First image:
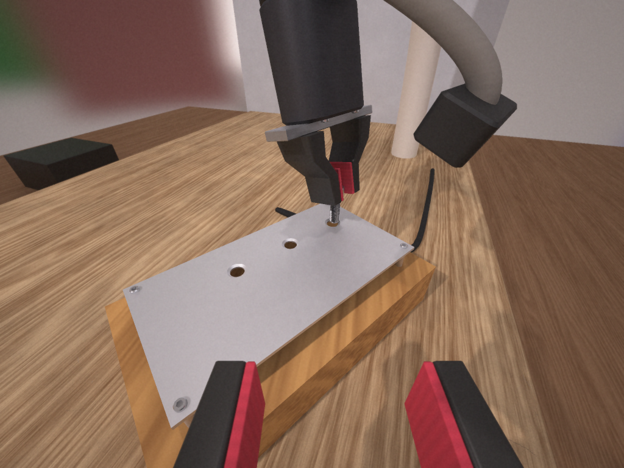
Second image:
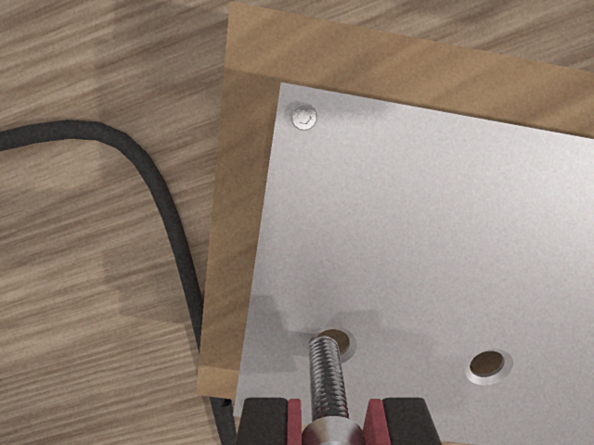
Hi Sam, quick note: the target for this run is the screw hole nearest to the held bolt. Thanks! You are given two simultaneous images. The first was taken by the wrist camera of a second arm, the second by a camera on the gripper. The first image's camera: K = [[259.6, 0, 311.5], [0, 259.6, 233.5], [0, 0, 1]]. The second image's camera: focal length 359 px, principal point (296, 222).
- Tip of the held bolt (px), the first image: (334, 220)
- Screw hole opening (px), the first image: (332, 222)
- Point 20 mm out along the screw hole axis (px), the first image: (333, 201)
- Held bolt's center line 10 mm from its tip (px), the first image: (334, 210)
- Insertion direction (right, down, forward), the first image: [0.00, 0.80, 0.60]
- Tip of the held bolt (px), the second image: (323, 347)
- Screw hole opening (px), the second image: (332, 346)
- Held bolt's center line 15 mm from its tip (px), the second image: (328, 394)
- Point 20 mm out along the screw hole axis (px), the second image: (341, 412)
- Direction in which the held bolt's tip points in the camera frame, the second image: [0.00, -0.38, 0.93]
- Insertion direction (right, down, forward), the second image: [0.00, -0.38, 0.92]
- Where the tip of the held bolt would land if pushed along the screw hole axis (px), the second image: (323, 346)
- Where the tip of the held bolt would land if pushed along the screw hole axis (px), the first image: (334, 221)
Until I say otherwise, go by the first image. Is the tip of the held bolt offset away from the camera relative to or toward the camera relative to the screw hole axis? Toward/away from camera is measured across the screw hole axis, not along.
Away
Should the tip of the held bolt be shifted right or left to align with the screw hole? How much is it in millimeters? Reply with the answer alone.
Left, 1.2 mm
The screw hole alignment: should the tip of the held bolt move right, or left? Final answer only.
Left
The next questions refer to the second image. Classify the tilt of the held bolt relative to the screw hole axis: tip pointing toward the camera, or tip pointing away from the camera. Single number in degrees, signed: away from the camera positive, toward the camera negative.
0
